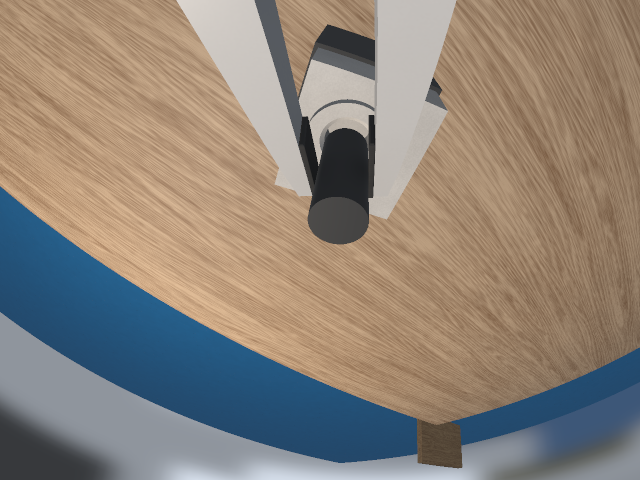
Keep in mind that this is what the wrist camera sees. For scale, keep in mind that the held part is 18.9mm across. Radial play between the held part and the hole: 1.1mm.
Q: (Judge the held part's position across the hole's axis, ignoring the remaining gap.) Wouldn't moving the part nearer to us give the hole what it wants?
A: No
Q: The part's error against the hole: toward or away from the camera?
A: Toward
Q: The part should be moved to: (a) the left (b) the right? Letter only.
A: b
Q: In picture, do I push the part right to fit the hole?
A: Yes
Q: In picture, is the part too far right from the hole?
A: No
